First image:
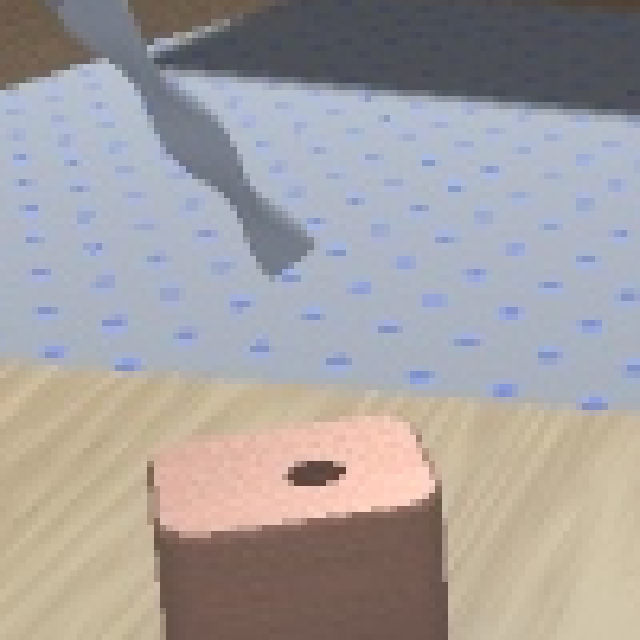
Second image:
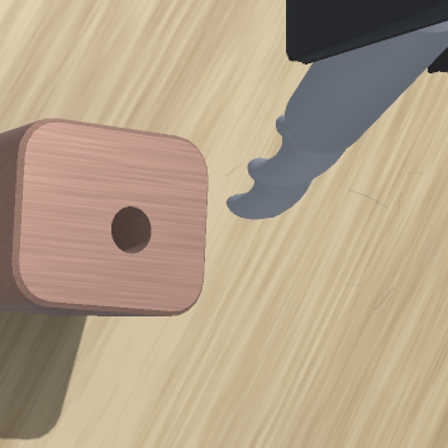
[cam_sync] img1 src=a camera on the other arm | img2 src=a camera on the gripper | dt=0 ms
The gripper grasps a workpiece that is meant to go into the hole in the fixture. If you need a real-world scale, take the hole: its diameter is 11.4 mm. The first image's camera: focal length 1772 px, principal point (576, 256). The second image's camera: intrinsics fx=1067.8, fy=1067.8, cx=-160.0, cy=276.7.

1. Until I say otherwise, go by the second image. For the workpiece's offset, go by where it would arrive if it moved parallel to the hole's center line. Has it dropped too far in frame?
No

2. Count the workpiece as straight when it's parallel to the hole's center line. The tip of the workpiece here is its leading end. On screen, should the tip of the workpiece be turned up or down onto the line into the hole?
up

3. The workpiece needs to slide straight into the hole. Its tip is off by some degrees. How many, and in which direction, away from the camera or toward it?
31 degrees, away from the camera.

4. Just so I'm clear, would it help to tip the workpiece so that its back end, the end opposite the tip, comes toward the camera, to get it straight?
No
